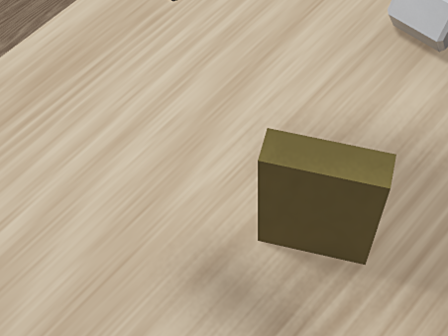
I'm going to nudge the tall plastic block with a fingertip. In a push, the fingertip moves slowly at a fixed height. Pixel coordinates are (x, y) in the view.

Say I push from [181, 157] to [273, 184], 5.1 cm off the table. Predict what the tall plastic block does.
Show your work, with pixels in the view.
In the view, it goes mostly right.
The center of mass is at [320, 201].
The push's line passes through the center of mass.
Pushing right, through the center of mass, slides it with almost no turn.
Answer: It slides along with almost no turn.
